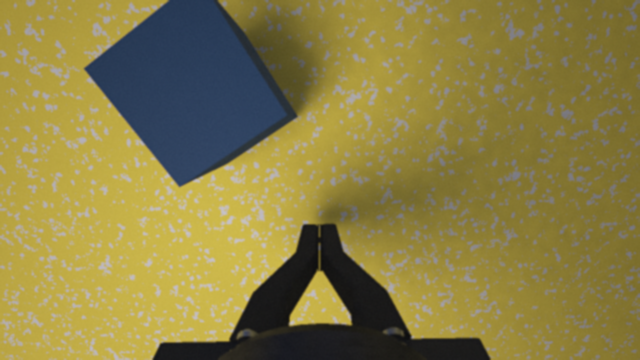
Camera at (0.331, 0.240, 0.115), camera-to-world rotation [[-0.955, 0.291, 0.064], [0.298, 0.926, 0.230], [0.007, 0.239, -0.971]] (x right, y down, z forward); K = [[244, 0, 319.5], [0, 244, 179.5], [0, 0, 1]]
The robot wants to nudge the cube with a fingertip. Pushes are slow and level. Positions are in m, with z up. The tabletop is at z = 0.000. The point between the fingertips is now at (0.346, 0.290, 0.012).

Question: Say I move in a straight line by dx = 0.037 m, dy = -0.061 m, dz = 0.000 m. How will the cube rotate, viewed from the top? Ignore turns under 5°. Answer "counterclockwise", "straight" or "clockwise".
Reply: clockwise

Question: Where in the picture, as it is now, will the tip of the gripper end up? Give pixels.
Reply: (189, 130)

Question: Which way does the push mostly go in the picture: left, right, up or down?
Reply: left

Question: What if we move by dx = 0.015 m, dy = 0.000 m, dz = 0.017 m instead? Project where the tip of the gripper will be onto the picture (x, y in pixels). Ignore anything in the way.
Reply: (283, 265)

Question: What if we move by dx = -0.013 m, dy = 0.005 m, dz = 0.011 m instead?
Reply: (352, 249)

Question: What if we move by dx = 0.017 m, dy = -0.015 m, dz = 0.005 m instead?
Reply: (270, 221)
